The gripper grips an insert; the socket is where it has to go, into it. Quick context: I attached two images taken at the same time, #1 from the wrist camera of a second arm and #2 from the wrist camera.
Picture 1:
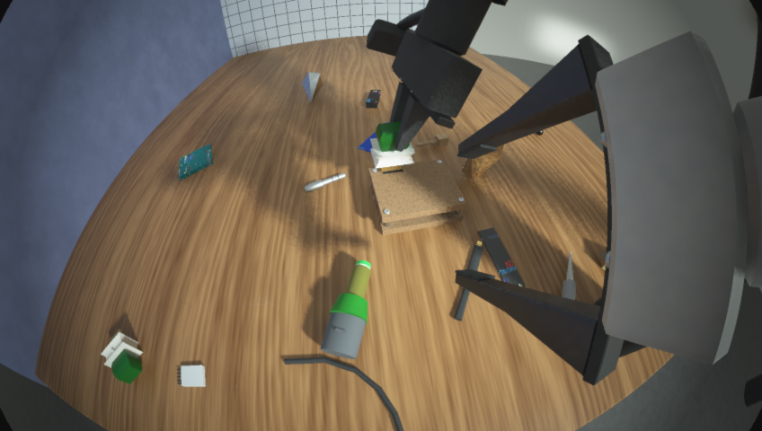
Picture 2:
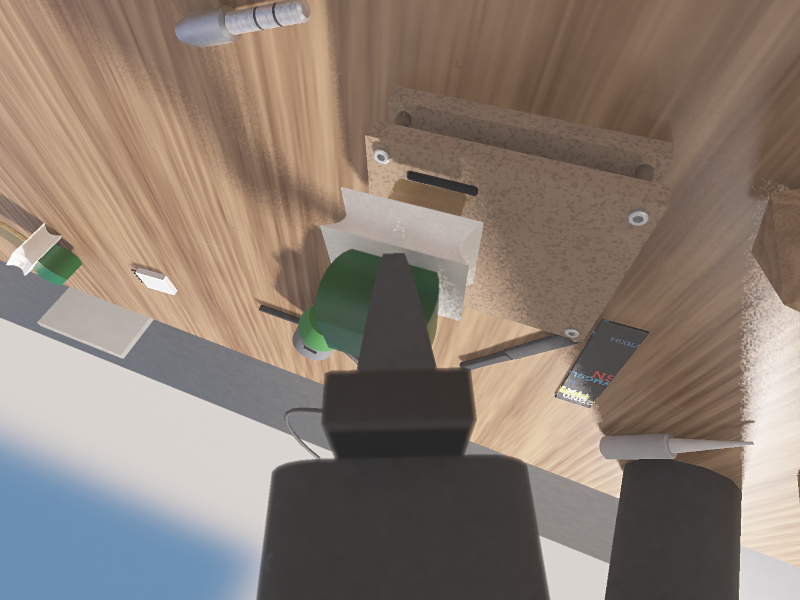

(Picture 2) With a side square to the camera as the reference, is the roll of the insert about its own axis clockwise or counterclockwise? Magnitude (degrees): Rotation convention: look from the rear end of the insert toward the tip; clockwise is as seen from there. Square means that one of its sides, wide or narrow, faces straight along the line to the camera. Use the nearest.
14.5° counterclockwise

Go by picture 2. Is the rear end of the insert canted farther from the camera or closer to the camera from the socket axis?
Farther

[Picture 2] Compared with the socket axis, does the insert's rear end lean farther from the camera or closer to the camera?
Farther

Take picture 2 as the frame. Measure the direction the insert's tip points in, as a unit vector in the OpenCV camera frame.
[0.34, -0.83, 0.45]

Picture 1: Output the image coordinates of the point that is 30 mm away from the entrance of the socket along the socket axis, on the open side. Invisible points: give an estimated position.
[393, 148]

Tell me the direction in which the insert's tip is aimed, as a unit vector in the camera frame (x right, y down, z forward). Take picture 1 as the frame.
[-0.01, 0.59, 0.81]

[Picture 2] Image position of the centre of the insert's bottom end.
[431, 189]

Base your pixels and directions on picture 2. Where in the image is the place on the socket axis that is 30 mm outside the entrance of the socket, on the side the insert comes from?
[408, 254]

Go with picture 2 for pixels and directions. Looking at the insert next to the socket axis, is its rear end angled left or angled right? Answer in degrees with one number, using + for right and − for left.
2.0

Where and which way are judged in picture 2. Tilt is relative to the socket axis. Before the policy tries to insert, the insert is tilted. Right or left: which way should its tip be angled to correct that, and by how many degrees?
Right, 2.0 degrees

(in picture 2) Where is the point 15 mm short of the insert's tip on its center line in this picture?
[415, 227]

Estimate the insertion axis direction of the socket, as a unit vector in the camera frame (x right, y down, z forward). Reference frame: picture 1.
[0.02, 0.66, 0.75]

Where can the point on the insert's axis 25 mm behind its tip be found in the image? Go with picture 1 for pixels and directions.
[392, 151]

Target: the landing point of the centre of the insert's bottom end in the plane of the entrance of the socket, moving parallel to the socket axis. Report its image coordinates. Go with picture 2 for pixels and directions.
[435, 181]

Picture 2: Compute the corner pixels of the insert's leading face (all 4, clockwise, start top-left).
[398, 177], [466, 194], [465, 201], [398, 185]

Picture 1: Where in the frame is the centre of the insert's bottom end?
[391, 169]

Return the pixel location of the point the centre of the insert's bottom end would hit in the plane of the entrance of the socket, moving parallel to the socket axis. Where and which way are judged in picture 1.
[391, 171]

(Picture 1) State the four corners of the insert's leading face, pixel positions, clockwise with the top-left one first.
[381, 169], [400, 166], [401, 169], [381, 171]

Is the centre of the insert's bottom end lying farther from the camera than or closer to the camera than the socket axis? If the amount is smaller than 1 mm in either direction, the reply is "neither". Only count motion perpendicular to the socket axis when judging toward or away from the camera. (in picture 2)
neither

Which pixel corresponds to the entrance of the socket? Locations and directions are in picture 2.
[441, 183]

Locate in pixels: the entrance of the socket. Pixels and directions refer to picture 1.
[392, 171]
